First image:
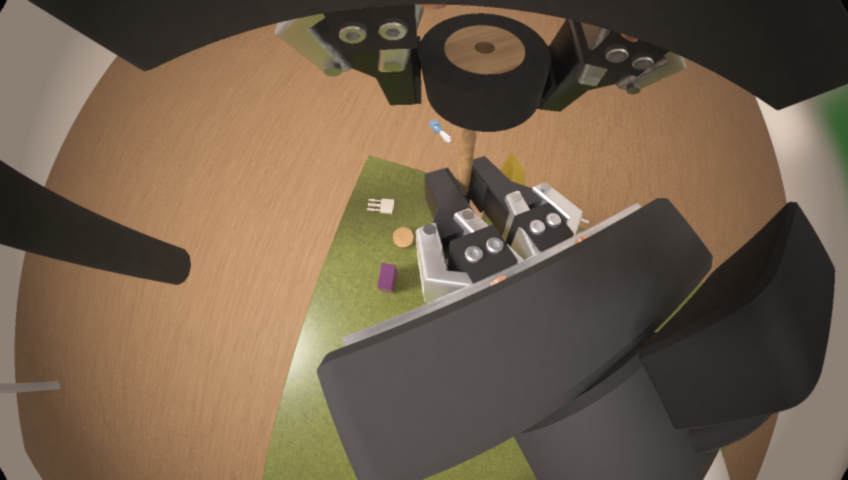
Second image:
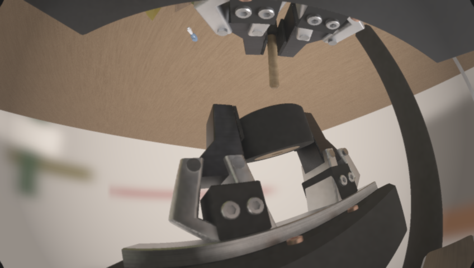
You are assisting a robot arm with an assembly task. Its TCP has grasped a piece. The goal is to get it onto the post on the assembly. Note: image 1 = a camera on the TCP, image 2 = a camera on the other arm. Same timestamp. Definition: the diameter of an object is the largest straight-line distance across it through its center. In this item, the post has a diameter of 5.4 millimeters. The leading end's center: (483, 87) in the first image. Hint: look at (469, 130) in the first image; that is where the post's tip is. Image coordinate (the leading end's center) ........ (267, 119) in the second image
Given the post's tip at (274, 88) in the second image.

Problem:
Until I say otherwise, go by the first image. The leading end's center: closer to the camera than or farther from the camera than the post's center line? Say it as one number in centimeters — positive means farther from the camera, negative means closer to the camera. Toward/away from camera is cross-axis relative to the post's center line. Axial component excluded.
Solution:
0.3

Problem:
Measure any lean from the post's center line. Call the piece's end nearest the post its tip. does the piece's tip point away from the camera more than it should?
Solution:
yes

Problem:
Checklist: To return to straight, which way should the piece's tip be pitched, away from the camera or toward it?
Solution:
The tip should be pitched 20° toward the camera.

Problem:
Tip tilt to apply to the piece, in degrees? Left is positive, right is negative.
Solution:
+3°
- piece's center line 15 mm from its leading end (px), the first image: (484, 54)
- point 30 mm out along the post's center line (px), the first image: (477, 54)
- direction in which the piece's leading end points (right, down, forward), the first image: [0.13, 0.24, 0.96]
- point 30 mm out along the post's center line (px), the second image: (275, 145)
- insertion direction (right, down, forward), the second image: [0.00, -1.00, 0.00]
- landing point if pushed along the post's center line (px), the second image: (266, 88)
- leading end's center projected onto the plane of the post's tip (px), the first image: (478, 127)
